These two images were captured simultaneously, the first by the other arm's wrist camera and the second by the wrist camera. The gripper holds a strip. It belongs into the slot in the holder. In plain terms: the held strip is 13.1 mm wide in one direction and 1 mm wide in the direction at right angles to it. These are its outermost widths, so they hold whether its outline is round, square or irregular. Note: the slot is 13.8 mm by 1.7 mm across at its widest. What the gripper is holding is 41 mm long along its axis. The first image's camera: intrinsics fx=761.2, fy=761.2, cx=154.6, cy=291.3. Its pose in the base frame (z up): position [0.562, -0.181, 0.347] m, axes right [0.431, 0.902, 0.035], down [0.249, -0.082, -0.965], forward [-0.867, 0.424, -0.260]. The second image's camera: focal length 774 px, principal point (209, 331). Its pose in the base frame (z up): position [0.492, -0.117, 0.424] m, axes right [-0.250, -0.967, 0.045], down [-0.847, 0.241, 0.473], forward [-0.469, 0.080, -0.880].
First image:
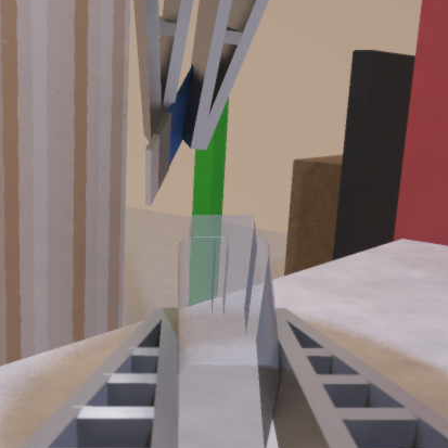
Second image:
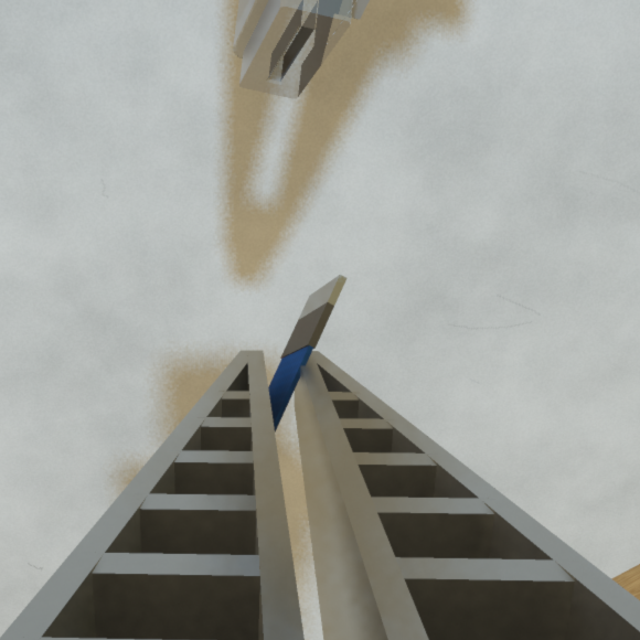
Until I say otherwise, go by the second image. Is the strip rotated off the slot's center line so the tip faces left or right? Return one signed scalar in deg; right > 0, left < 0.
18.0
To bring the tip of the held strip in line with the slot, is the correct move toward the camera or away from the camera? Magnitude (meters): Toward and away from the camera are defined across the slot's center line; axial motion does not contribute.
toward, 0.011 m
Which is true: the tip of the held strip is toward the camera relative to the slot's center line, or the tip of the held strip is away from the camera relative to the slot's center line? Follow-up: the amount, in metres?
away, 0.011 m
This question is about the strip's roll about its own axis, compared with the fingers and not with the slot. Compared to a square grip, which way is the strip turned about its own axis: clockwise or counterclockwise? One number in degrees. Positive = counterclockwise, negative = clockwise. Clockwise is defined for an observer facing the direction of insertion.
-12.6
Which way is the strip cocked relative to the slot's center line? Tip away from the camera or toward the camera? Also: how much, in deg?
away, 5.7 degrees
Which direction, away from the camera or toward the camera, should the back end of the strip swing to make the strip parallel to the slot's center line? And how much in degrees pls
away, 5.7 degrees
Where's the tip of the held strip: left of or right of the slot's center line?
right
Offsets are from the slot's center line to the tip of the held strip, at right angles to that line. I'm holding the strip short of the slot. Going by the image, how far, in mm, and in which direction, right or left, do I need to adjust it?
8 mm, left
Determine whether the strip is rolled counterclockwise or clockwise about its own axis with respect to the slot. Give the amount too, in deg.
counterclockwise, 2.2 degrees
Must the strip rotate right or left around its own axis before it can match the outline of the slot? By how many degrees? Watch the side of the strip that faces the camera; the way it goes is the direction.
right, 2.2 degrees
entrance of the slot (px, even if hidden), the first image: (219, 265)
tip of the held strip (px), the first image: (148, 178)
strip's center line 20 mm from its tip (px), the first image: (185, 107)
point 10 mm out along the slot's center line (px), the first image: (216, 213)
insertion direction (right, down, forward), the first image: [-0.02, 0.79, -0.61]
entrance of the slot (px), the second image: (289, 57)
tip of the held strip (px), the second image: (327, 287)
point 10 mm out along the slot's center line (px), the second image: (281, 132)
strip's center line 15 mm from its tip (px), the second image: (281, 387)
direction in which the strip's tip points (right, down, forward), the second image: [0.43, -0.88, 0.22]
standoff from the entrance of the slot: 0.026 m
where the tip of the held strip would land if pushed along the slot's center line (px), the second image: (345, 103)
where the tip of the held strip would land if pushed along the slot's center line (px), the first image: (143, 302)
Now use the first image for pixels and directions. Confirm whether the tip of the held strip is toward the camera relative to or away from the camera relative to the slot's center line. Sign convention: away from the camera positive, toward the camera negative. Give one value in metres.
0.008
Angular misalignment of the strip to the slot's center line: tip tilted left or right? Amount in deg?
left, 18.9 degrees
